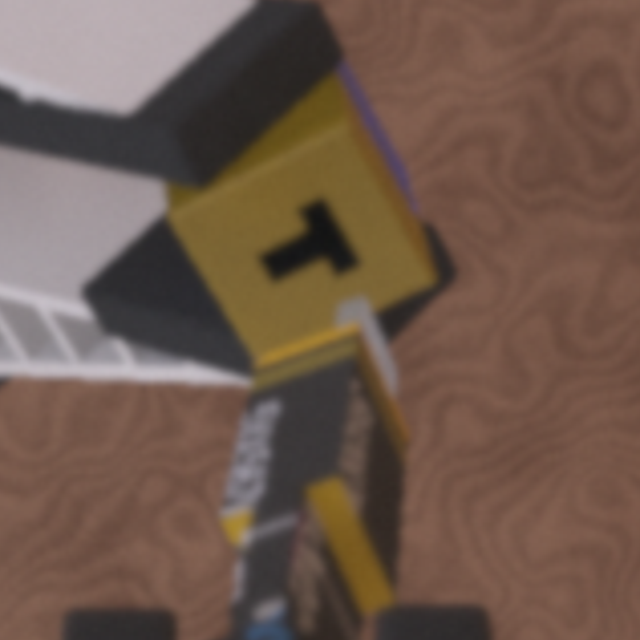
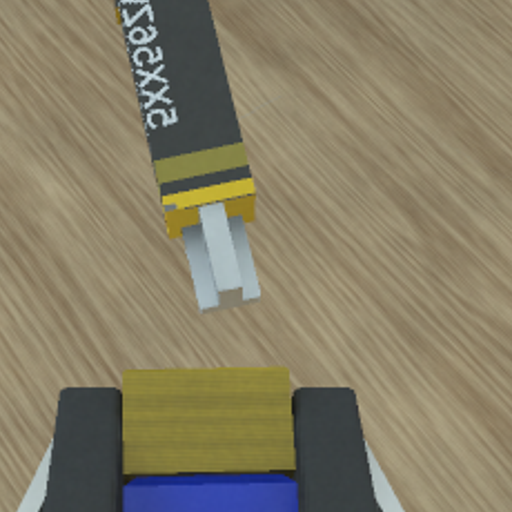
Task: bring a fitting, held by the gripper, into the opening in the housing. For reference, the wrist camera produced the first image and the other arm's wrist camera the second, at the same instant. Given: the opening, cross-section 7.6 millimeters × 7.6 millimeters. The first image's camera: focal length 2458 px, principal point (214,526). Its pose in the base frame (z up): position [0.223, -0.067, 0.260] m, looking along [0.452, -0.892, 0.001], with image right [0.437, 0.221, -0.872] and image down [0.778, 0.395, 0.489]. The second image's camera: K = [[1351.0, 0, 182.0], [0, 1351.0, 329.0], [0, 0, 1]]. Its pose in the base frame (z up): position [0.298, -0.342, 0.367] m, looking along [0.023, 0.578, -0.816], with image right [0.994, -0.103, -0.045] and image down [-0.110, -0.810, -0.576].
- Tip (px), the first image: (340,347)
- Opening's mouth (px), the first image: (303,250)
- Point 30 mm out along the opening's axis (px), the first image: (338,433)
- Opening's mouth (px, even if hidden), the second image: (202,395)
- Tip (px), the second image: (230,299)
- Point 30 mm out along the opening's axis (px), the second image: (192,155)
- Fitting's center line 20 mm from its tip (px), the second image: (193,141)
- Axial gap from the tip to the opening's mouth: 12 mm
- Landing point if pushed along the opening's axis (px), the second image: (235,395)
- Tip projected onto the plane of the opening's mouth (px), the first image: (327,281)
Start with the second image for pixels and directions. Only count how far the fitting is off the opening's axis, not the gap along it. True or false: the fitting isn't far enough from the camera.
False
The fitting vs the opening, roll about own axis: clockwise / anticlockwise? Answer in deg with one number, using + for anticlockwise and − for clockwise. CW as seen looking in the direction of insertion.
-4.2
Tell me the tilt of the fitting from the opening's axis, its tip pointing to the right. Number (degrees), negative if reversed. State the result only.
9.9
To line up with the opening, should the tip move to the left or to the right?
Left
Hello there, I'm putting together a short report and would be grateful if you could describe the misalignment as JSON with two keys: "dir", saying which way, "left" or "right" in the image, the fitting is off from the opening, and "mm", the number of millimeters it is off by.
{"dir": "right", "mm": 4}
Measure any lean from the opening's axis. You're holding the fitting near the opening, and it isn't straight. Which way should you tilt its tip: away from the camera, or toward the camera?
toward
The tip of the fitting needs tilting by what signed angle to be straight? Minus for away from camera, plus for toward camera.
+5.5°
